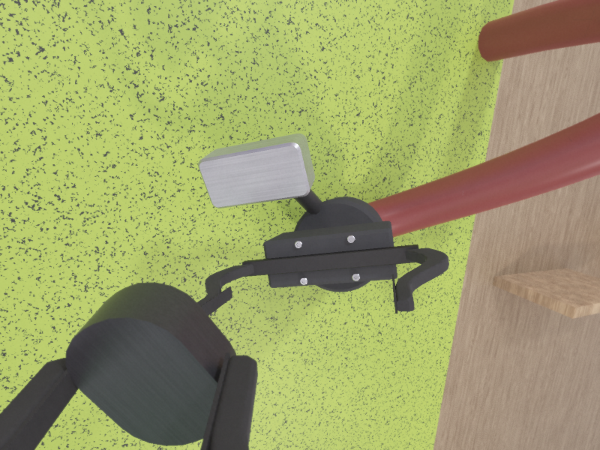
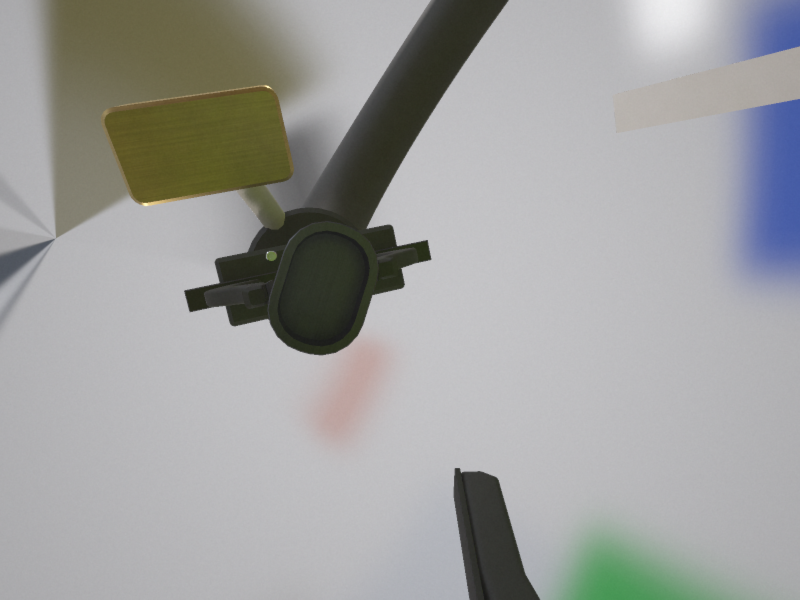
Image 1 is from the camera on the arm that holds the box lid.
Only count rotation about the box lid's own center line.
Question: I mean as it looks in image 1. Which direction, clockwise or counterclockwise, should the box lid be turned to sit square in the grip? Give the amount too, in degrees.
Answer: 30 degrees clockwise

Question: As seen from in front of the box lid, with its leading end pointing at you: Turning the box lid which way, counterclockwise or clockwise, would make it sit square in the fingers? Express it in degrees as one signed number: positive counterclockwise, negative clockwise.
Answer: 30

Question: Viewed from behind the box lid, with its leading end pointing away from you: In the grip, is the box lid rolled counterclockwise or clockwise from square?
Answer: counterclockwise
